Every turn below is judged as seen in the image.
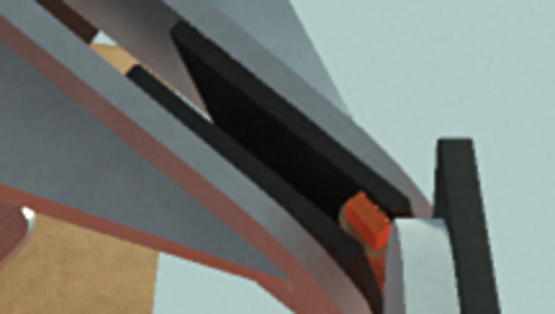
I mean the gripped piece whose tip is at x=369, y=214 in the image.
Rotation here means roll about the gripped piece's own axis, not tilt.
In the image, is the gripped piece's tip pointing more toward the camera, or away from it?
toward

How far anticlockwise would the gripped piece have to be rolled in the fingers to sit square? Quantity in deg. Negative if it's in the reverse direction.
6

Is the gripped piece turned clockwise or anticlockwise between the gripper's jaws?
clockwise
